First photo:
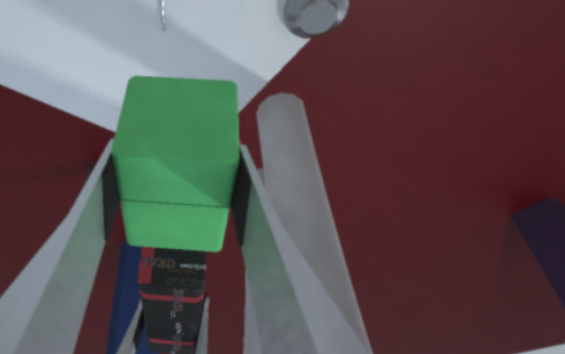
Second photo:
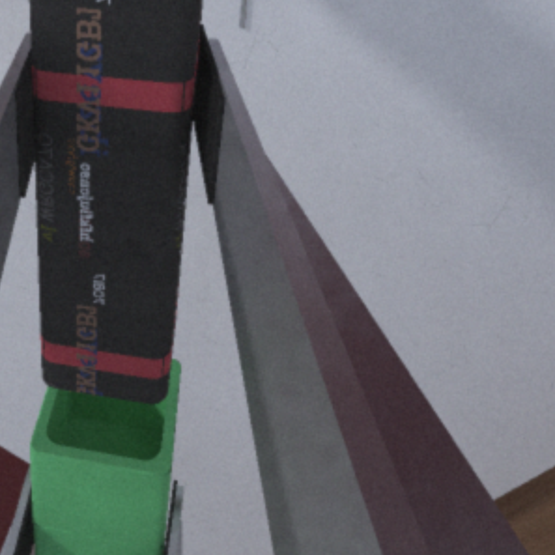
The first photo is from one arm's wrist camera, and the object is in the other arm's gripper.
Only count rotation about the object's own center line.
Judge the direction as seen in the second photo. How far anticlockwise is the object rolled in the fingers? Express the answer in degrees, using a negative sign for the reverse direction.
-8

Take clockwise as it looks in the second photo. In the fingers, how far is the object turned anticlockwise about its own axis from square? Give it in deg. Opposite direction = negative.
-8
